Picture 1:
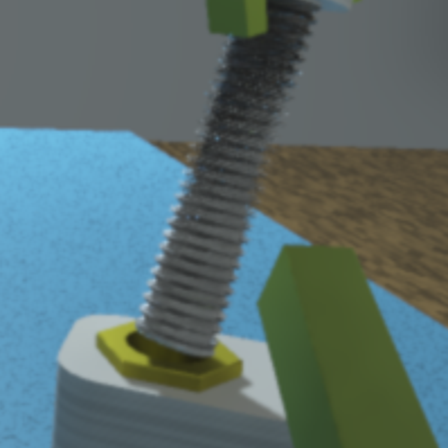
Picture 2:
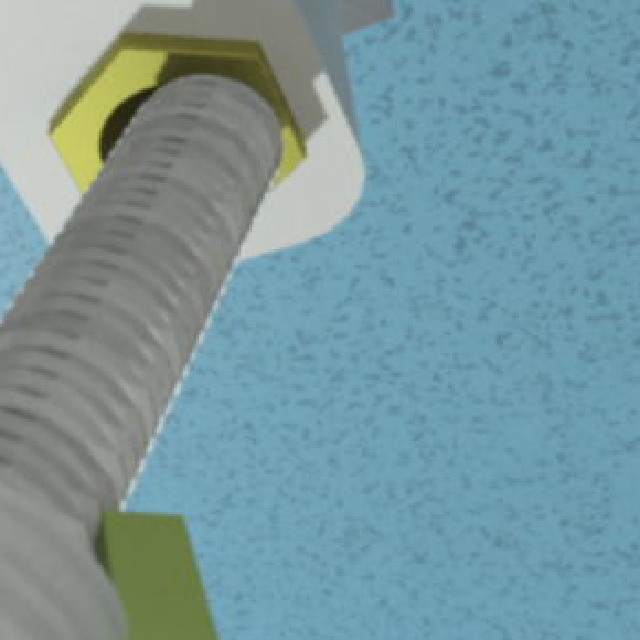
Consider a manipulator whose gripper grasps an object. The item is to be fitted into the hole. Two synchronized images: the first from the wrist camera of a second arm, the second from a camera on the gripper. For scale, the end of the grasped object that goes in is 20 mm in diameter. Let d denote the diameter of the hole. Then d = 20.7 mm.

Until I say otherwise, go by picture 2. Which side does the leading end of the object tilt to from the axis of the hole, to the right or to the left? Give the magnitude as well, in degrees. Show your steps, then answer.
Leading end at (209, 138)
50 mm back along its center line: (91, 349)
If it were straight, that would be at (210, 398)
The difference has a component of 119.2 px to the left
At about 9.78 px/mm, that's 119.2 / 9.78 = 12.2 mm
Its tail end leans asin(12.2 / 50) = 14° that way, so its leading end points to the right
Final answer: Right, 14°
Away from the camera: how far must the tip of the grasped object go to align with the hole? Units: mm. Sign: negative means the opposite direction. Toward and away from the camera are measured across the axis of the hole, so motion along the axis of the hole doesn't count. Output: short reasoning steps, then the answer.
Picture 2: leading end at (209, 138), hole at (174, 147)
Picture 1: leading end at (173, 341), hole at (168, 345)
Let g be the gap along the axis, d the offset away from picture 2's camera, and s the offset to the right in picture 2
s ≈ 4.5 mm
In picture 2 it looks -1.1 mm out along the axis: 0.55 g + 0.83 d - 0.02 s = -1.1
In picture 1 it looks 1.2 mm out along the axis: 0.93 g + 0.16 d - 0.32 s = 1.2
Solving: g = 3.4 mm, d = -3.5 mm
Final answer: 3.5
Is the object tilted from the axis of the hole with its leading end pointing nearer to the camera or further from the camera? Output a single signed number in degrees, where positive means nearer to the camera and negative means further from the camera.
-6
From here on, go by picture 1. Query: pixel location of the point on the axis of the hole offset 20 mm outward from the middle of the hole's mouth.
(175, 267)
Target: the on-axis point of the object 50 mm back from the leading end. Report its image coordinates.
(234, 143)
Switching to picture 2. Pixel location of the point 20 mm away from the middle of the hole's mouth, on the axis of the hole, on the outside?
(171, 233)
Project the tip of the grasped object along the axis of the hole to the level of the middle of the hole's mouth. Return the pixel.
(209, 124)
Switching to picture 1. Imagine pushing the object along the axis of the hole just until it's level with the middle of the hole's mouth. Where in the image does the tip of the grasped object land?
(172, 354)
